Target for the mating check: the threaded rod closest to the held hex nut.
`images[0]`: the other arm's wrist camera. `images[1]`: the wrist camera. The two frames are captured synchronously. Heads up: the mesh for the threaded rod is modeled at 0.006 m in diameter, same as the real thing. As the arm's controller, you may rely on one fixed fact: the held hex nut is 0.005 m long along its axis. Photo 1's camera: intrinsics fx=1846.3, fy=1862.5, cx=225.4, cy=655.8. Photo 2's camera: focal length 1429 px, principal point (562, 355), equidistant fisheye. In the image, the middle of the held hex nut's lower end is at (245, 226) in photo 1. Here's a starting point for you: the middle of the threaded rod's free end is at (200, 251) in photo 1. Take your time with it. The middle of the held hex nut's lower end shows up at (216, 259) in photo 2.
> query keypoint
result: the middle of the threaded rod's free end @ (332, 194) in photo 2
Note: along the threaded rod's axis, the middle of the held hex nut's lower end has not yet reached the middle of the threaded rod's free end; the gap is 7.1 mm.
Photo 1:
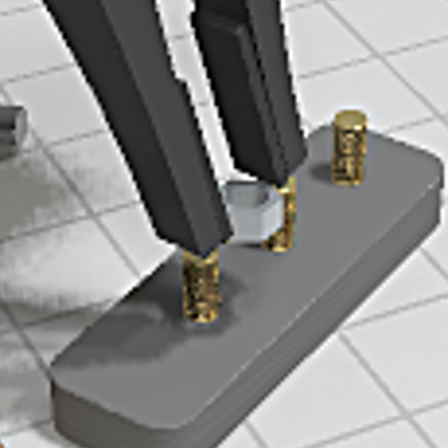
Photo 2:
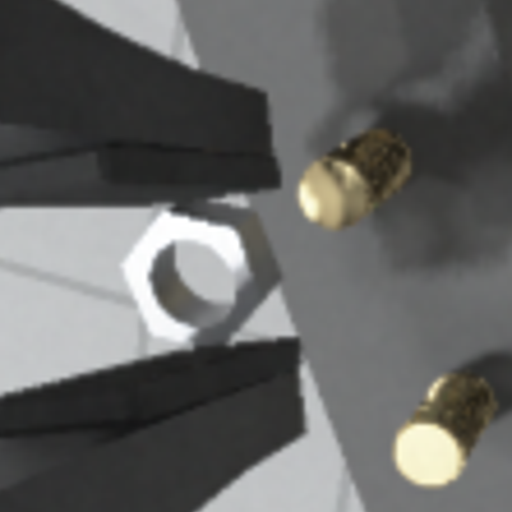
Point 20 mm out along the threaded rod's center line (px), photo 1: (198, 140)
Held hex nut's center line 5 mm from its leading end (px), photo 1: (246, 196)
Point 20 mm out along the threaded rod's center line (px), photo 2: (227, 270)
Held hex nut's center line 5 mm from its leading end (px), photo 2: (192, 283)
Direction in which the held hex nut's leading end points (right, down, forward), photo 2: [0.14, -0.40, 0.91]
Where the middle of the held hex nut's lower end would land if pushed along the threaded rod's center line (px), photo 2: (253, 234)
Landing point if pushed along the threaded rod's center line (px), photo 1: (245, 264)
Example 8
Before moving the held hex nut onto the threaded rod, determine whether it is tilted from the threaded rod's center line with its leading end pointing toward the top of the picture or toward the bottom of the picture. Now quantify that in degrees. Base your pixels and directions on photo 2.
2.9 degrees up
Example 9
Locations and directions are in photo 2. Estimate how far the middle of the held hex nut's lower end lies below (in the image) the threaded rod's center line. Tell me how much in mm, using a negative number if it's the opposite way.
3.5
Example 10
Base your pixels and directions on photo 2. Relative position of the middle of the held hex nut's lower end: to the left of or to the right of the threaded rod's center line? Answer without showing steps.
Left
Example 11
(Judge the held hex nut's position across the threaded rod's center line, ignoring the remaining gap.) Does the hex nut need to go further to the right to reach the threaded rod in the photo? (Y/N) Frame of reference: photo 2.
Y
